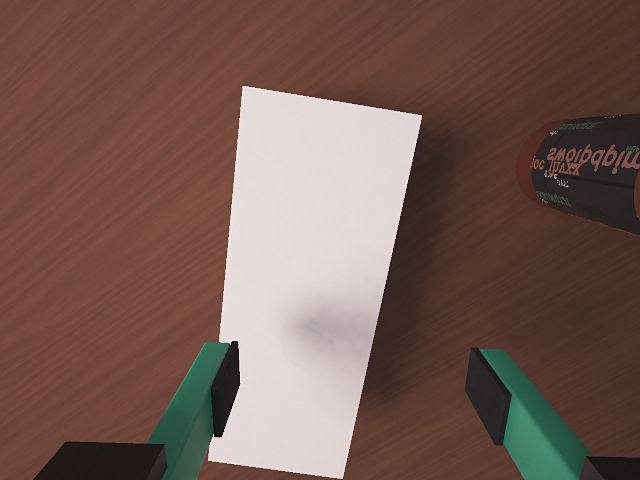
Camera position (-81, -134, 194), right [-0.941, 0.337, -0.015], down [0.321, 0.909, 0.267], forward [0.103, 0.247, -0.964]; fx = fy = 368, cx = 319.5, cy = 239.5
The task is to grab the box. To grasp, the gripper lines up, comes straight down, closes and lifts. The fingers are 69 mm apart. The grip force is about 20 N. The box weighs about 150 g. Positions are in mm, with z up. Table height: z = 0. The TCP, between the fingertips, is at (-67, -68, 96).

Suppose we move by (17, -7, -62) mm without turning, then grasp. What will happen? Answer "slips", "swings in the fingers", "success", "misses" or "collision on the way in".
success
